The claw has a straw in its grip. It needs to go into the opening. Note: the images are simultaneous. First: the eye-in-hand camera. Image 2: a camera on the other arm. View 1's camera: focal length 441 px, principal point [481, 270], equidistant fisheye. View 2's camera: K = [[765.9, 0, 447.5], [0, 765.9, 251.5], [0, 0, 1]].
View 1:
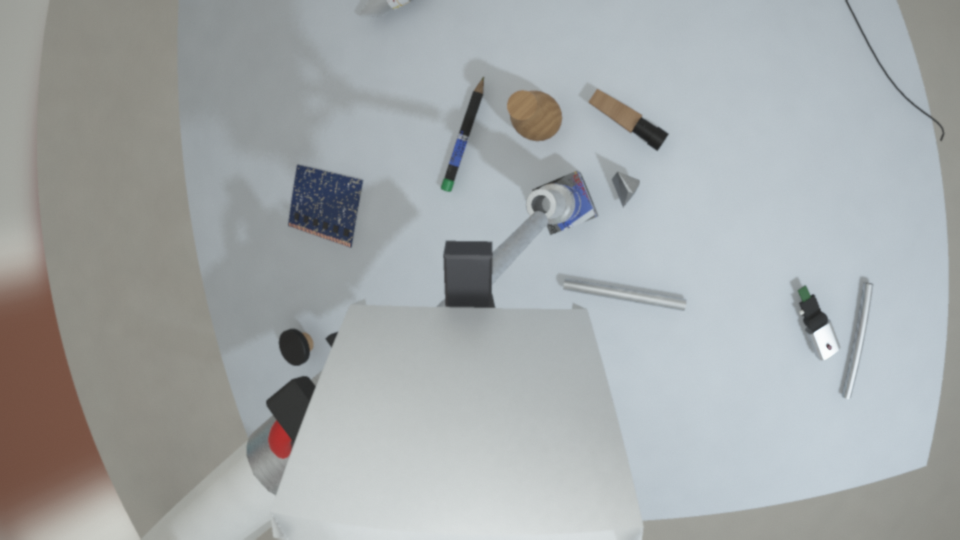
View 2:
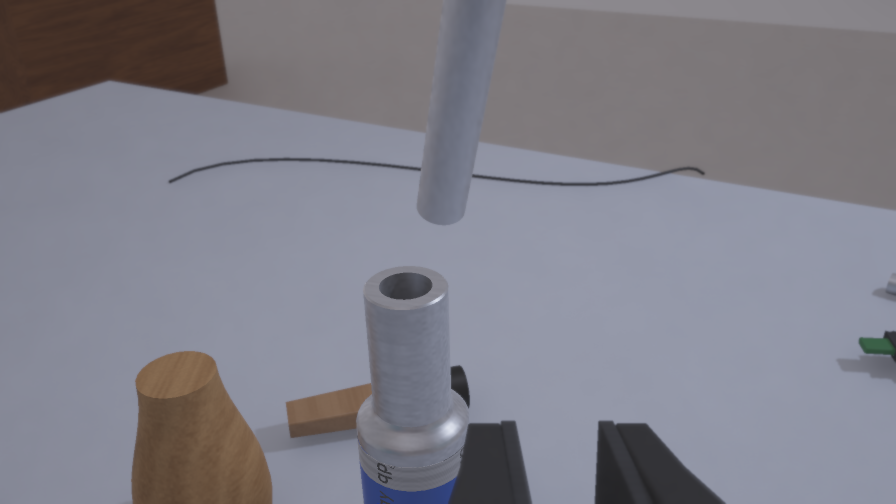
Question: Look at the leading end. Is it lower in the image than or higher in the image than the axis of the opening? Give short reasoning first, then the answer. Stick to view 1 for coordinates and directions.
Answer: Leading end at [539, 219], opening at [540, 204]
Gap along the axis ≈ 19.2 mm
Pushed straight in, it lands at [546, 218]
Its miss has a component of 13.3 px down in the image
Scale that way ≈ 1.74 px/mm
Offset = 13.3 / 1.74 = 7.6 mm
Answer: Lower
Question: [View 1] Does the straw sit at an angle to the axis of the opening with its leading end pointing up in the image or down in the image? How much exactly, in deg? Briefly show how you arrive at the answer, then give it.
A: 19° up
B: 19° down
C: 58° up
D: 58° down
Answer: Leading end at [539, 219]
50 mm back along its center line: [498, 261]
If it were straight, that would be at [513, 225]
The difference has a component of 37.7 px down in the image
At about 2.31 px/mm, that's 37.7 / 2.31 = 16.3 mm
Its rear end leans asin(16.3 / 50) = 19° that way, so its leading end points up in the image
Answer: A
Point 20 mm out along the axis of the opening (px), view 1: [532, 205]
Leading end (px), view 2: [440, 207]
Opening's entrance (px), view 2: [405, 285]
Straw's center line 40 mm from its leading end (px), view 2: [469, 29]
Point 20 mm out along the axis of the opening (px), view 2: [400, 199]
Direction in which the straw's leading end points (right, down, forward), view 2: [-0.12, 0.67, 0.73]
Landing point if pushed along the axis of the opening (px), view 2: [443, 290]
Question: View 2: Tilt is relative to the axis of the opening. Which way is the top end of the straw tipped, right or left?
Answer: It's tipped right.
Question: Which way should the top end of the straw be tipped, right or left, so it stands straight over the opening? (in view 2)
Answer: It should be tipped left.
